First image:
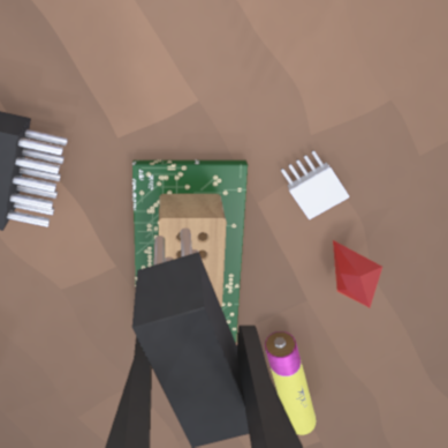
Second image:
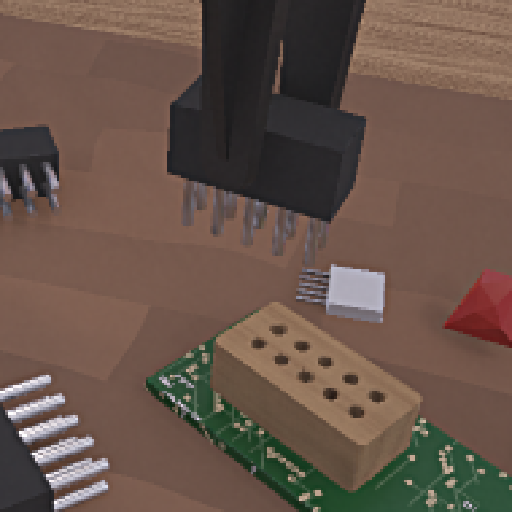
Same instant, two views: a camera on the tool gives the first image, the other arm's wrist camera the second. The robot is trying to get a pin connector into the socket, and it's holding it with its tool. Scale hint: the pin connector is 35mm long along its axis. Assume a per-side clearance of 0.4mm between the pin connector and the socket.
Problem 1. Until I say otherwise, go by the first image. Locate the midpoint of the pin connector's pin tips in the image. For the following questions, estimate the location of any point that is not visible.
[190, 277]

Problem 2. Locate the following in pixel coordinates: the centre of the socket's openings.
[191, 272]

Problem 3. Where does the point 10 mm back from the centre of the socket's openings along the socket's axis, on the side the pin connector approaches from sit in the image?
[192, 291]

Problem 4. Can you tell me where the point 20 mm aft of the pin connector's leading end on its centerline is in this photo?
[194, 331]

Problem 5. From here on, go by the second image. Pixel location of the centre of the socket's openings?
[315, 368]

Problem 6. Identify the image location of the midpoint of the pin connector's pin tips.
[252, 234]

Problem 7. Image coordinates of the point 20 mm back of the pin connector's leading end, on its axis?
[261, 165]

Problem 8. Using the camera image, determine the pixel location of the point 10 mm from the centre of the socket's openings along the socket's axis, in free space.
[321, 338]

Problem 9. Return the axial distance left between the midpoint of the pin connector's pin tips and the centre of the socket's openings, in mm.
29.9

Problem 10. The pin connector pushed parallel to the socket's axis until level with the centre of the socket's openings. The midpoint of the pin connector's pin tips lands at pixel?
[241, 325]

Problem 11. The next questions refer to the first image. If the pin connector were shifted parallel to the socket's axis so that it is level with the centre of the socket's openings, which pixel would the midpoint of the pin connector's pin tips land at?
[186, 220]

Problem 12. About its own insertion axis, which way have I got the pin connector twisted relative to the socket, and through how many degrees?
Counterclockwise, through 20 degrees.

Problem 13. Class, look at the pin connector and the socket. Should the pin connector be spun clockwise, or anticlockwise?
clockwise

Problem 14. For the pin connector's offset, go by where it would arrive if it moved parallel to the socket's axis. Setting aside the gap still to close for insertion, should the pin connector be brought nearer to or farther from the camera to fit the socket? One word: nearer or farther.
farther

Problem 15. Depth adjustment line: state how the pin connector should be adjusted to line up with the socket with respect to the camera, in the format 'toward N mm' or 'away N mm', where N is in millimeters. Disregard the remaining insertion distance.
away 23.6 mm

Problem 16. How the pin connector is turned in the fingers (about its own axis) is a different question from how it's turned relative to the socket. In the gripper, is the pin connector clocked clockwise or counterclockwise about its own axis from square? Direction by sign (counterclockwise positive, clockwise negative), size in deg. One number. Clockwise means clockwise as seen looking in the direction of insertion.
20
